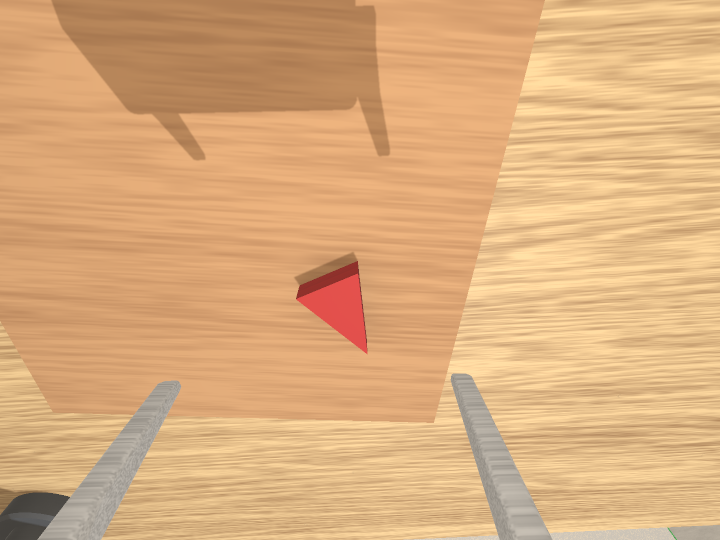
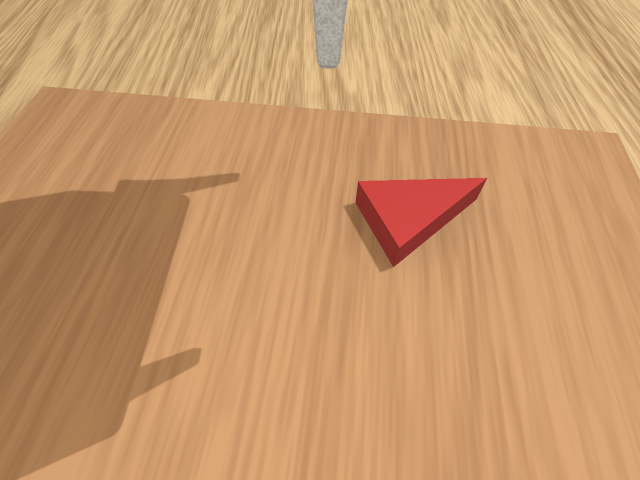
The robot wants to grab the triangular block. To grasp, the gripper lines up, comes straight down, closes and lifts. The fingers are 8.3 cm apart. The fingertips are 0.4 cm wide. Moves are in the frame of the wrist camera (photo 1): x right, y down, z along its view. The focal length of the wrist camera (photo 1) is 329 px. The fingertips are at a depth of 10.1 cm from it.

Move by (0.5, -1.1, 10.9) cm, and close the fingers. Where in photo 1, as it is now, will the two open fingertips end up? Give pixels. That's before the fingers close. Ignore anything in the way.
(281, 307) and (411, 304)

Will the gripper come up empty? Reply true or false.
false

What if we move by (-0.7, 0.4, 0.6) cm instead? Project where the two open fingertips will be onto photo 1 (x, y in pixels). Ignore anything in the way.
(169, 391) and (425, 384)

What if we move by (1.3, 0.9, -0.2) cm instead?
(218, 418) and (495, 411)
